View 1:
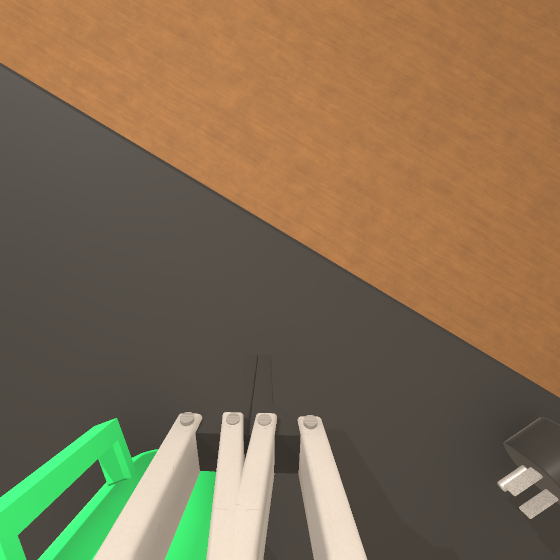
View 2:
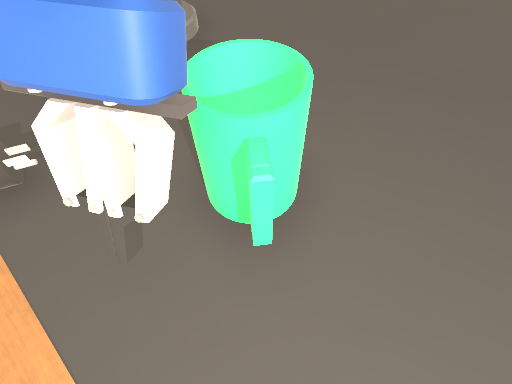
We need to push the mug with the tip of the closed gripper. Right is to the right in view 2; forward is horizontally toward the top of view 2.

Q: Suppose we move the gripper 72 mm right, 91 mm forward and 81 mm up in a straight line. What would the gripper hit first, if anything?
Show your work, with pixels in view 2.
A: Path of the gripper's tip: (126, 252) to (244, 36)
Height above the table: 33 mm to 113 mm
After 31 mm, a finger hits the mug at (200, 108).
Answer: The mug
